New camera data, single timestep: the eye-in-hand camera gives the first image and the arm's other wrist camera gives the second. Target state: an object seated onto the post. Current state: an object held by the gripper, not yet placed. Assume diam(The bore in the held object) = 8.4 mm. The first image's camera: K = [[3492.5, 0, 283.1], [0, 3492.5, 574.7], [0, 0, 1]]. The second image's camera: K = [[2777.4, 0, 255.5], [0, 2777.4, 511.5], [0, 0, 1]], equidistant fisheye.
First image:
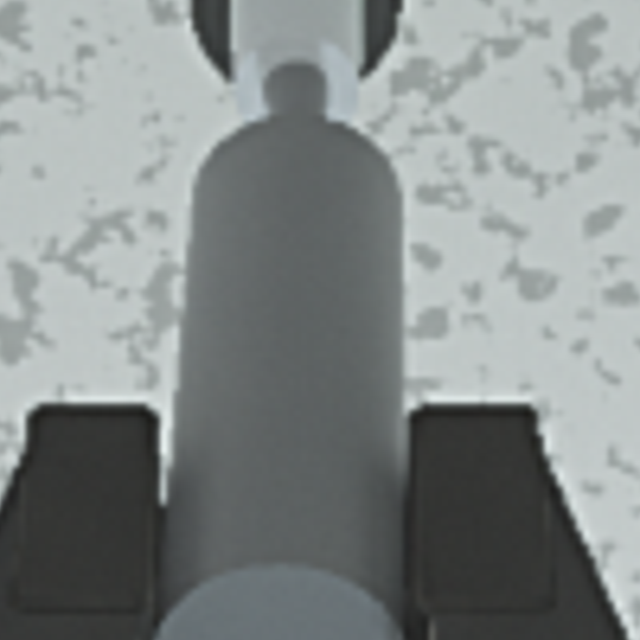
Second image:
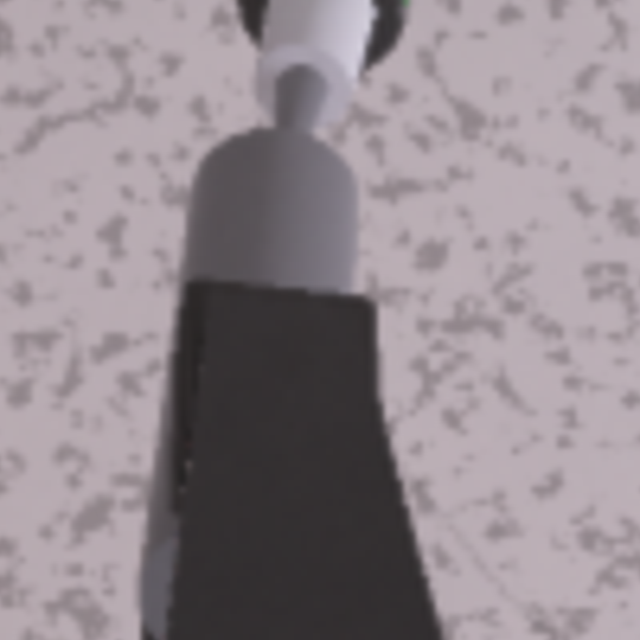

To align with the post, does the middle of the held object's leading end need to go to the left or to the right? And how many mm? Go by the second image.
Right, 0.1 mm

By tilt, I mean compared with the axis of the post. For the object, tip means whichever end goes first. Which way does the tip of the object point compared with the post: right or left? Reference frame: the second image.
Left
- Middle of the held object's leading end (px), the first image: (297, 204)
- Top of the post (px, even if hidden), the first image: (296, 152)
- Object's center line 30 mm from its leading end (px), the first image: (284, 533)
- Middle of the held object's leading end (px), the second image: (275, 196)
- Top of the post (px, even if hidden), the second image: (288, 145)
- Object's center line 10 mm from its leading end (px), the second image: (267, 283)
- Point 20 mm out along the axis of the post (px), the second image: (249, 307)
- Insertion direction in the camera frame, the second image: [0.13, -0.62, 0.77]
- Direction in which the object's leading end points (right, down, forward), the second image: [0.06, -0.65, 0.76]
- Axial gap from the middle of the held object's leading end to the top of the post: 6.7 mm
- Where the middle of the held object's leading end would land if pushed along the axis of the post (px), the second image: (287, 145)
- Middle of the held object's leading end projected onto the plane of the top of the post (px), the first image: (296, 151)
